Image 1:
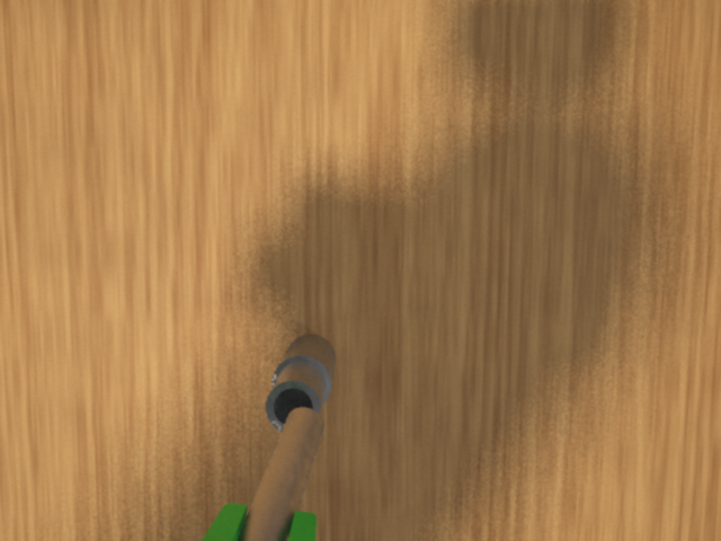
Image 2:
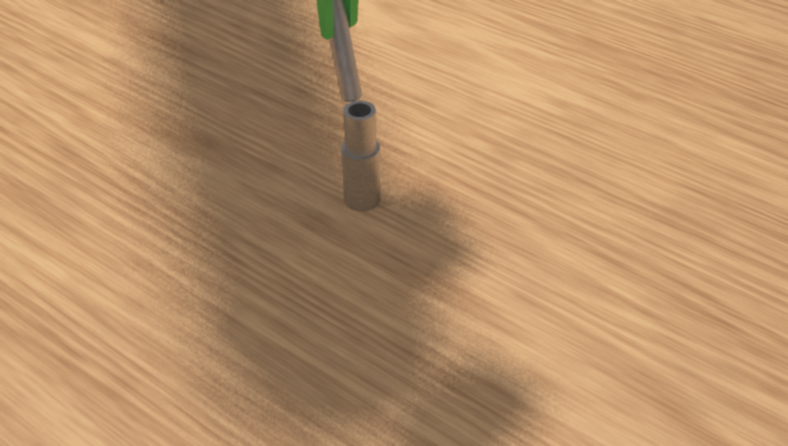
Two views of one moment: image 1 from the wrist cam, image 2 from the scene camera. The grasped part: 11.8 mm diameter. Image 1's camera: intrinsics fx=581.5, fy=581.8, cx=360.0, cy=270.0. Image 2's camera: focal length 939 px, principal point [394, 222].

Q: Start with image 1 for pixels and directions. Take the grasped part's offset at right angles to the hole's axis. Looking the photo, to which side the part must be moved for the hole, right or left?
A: Left

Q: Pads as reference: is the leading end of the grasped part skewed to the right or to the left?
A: Right

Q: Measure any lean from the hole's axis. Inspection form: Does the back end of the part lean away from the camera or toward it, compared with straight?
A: The back end leans 21° away from the camera.

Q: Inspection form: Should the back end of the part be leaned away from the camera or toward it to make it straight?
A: The back end should be leaned 21° toward the camera.
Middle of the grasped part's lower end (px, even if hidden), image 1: [306, 420]
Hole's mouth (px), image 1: [293, 407]
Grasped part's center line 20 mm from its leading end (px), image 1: [290, 465]
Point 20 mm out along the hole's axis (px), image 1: [285, 429]
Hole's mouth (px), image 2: [359, 110]
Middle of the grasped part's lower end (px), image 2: [352, 99]
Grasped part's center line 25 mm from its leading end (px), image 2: [343, 54]
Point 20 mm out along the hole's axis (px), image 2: [358, 80]
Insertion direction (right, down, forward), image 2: [0.00, 0.73, 0.69]
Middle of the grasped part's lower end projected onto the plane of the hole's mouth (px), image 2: [352, 114]
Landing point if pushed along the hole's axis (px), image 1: [309, 409]

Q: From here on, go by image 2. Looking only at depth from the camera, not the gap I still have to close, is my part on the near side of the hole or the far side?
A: It's on the near side.

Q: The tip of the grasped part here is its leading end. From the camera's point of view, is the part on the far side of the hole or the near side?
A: The near side

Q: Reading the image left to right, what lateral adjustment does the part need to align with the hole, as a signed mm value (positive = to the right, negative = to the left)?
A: +3.8 mm

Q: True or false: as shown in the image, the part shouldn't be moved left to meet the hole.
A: True
